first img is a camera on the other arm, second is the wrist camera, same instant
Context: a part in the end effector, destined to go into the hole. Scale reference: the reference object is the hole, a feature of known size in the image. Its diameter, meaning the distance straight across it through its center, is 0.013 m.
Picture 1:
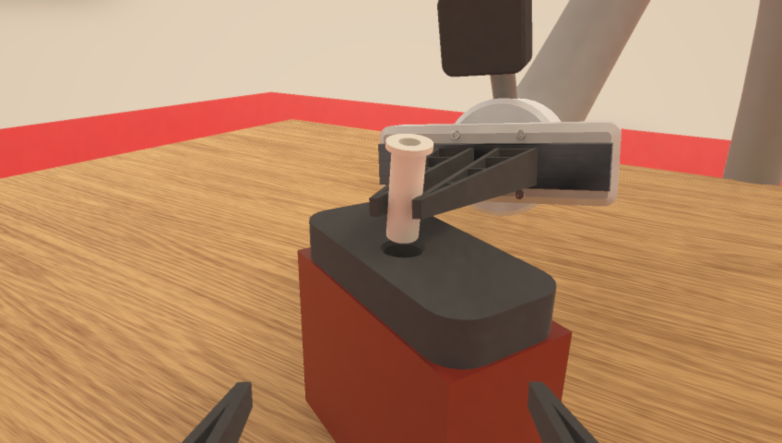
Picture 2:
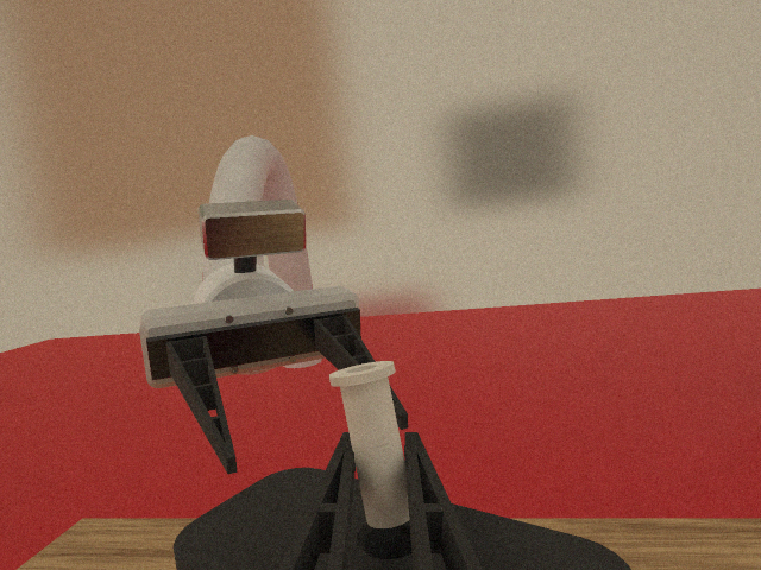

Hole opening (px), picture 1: [403, 248]
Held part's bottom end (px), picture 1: [402, 234]
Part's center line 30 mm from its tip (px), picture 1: [409, 151]
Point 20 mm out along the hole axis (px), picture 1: [404, 191]
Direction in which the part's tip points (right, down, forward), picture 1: [-0.06, 0.87, 0.49]
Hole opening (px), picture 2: [390, 535]
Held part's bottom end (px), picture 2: [390, 515]
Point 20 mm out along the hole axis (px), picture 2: [382, 449]
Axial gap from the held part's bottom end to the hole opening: 5 mm
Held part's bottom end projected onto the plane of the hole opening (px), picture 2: [392, 535]
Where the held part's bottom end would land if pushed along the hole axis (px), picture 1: [402, 247]

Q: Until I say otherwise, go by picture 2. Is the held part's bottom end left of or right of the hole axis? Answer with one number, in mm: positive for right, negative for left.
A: 0

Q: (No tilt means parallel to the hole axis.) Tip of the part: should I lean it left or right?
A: Left.

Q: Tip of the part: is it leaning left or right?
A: Right.

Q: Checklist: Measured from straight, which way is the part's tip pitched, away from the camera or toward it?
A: The tip is pitched 7° toward the camera.

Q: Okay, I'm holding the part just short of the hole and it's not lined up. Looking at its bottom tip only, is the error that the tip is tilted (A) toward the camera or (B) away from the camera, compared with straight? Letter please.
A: A
